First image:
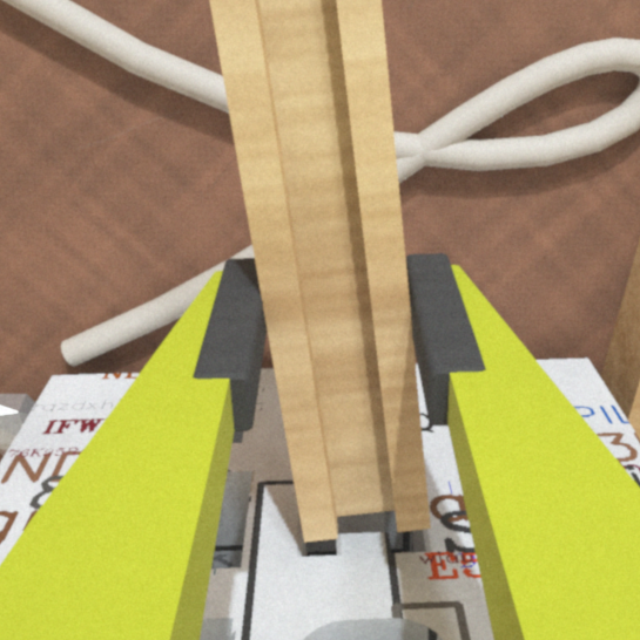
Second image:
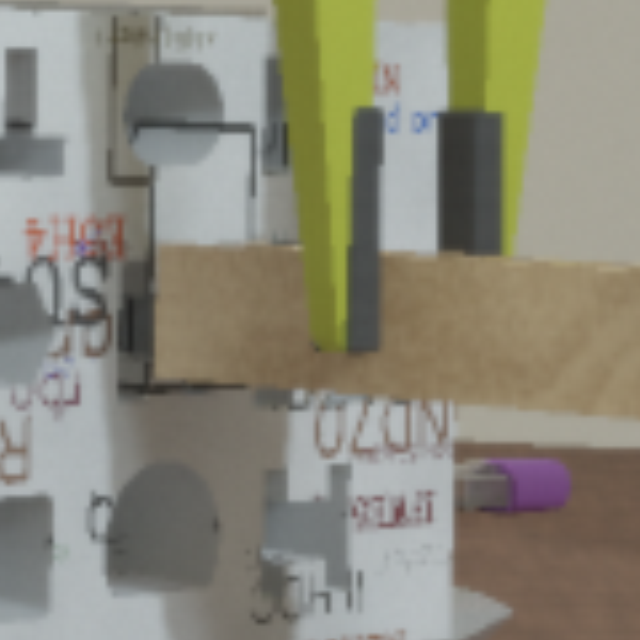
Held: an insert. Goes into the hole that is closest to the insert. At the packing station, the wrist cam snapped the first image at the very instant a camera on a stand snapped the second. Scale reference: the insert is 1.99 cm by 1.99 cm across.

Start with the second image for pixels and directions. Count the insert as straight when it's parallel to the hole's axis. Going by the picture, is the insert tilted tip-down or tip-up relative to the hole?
tip-down

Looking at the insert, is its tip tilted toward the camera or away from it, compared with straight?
toward

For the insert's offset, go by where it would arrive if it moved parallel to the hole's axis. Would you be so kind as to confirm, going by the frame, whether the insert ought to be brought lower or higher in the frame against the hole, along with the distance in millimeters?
Lower, 4 mm

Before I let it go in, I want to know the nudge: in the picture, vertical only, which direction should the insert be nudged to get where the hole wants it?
Down

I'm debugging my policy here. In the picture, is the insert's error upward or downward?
Upward

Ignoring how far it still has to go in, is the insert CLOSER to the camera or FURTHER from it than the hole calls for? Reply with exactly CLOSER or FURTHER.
CLOSER

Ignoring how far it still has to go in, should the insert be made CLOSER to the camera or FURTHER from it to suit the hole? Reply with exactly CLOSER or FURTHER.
FURTHER
